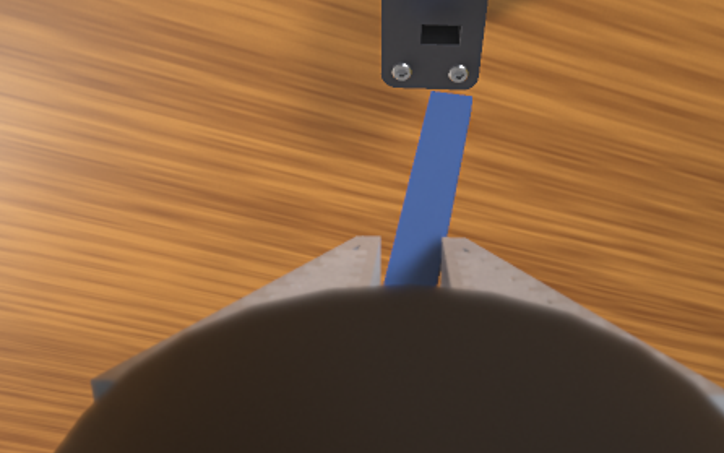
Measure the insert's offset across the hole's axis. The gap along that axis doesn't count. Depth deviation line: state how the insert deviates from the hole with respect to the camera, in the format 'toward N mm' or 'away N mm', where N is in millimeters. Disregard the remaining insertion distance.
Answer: away 4.2 mm

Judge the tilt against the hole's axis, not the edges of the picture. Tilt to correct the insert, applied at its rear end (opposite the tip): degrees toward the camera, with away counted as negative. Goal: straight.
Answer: 14.0°

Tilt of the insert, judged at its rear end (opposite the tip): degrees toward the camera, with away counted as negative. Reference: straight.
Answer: -14.0°

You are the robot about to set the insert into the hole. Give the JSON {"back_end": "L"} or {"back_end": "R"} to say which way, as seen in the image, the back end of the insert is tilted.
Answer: {"back_end": "L"}

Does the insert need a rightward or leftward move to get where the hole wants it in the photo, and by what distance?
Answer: Leftward, 1.7 mm
